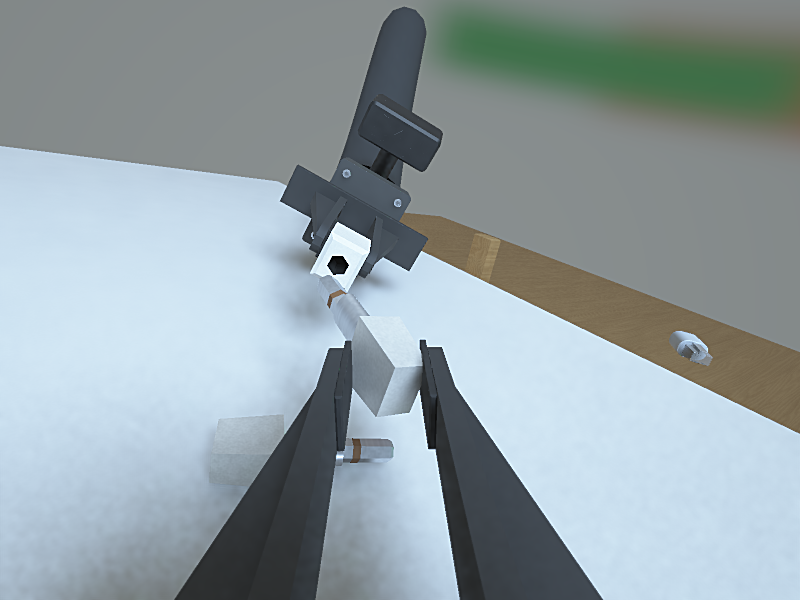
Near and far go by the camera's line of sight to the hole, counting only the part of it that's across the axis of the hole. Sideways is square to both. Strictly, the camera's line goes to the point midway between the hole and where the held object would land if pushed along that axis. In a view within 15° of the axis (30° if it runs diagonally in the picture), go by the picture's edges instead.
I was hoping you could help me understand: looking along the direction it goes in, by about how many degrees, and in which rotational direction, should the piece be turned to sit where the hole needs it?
14° clockwise

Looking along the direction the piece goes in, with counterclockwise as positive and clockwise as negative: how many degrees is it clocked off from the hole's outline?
14°

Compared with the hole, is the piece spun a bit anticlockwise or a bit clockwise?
anticlockwise

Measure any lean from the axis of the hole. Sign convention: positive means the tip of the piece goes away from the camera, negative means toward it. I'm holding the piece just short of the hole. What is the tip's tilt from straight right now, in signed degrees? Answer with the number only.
-4

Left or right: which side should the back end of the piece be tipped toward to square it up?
Left

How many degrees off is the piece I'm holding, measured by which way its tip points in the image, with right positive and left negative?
-30°

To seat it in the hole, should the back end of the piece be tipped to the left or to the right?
left

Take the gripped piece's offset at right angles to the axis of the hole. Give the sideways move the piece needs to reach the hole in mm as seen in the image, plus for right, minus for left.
+2 mm

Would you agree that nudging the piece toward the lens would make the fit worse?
Yes

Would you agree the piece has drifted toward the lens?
Yes

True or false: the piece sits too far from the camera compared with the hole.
False
